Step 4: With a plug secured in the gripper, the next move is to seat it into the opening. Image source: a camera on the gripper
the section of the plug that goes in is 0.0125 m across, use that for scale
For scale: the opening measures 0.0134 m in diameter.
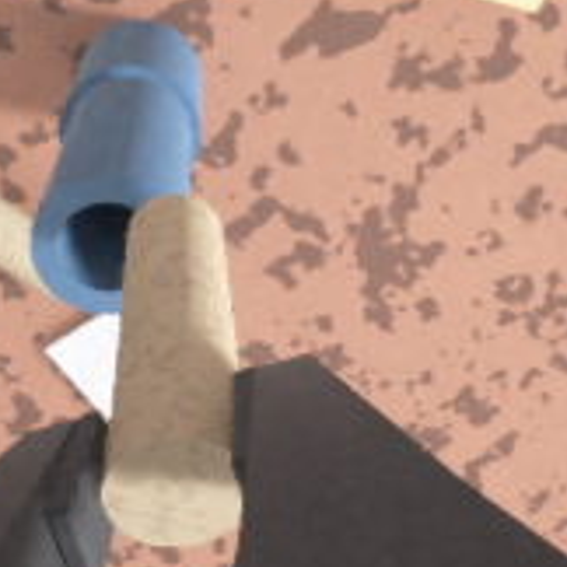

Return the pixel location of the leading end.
[175, 233]
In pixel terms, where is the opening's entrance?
[108, 247]
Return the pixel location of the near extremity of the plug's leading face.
[181, 194]
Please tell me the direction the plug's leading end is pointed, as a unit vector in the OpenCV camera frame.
[-0.08, -0.47, 0.88]
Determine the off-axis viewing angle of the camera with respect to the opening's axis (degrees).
28
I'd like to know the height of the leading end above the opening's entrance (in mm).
4.7
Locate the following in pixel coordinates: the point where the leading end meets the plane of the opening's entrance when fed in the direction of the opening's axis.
[176, 217]
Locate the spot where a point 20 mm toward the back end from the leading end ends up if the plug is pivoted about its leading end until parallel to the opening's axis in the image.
[170, 317]
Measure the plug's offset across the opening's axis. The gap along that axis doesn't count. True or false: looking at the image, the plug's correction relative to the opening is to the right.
False
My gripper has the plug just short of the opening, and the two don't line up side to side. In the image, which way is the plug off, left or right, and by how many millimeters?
Right, 8.3 mm
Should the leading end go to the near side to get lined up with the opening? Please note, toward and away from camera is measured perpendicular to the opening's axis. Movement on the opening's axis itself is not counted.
No
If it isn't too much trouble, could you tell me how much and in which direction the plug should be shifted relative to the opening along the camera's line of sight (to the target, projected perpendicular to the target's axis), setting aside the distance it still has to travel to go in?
5.6 mm away from the camera
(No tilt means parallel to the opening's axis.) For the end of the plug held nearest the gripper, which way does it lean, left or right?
right
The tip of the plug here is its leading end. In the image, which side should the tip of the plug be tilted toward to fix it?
Right
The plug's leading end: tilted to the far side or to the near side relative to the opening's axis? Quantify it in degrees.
6° to the near side
